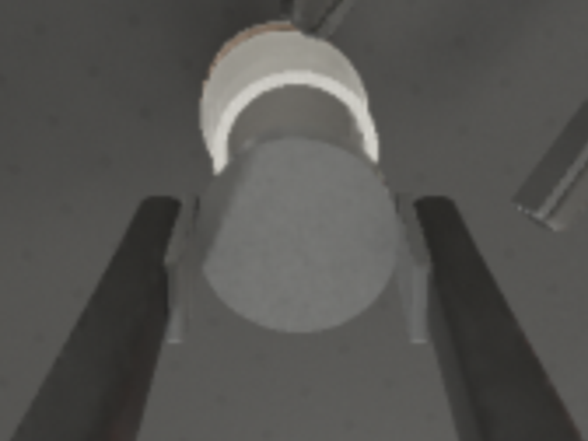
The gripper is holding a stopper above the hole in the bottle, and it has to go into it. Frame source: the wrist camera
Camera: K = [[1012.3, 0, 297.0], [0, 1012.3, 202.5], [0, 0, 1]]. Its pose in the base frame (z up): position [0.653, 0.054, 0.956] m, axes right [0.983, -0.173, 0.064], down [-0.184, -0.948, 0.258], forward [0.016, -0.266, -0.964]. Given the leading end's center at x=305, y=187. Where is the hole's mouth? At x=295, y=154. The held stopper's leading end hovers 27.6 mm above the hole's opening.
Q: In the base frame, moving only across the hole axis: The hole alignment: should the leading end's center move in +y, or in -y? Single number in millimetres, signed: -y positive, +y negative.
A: 1.0
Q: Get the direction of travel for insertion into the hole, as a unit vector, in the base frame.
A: [0.00, 0.00, -1.00]
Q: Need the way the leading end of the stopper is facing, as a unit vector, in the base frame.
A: [0.12, 0.01, -0.99]
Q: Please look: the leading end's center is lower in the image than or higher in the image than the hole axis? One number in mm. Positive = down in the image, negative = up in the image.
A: -1.0
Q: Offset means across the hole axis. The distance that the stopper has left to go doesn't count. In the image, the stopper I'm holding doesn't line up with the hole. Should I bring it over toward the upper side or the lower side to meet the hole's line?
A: lower
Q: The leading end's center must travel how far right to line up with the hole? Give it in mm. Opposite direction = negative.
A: 0.4
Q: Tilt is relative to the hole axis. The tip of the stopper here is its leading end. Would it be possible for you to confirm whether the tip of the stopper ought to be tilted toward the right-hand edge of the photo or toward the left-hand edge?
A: It ought to be tilted toward the left-hand edge.
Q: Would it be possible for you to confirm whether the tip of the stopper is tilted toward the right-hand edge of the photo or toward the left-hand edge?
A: It is tilted toward the right-hand edge.
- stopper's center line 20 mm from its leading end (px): x=298, y=229
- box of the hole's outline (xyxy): [225, 83, 365, 221]
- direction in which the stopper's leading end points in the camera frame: [0.05, -0.29, 0.96]
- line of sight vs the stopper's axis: 16°
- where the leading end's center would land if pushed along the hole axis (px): x=293, y=148
